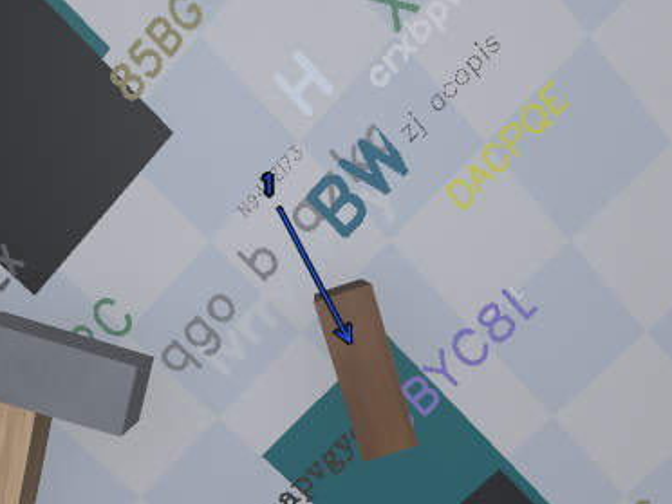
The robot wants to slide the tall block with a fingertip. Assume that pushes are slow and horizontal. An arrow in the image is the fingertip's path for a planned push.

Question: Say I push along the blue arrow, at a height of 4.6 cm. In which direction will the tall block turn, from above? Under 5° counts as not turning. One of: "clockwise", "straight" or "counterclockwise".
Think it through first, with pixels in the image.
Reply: The push goes from [279, 208] to [349, 341].
In the image, it goes mostly down.
The center of mass is at [362, 363]. Projected to the push's height, it's at [364, 368].
The push's line passes through the center of mass.
Pushing down, through the center of mass, slides it with almost no turn.
Answer: straight
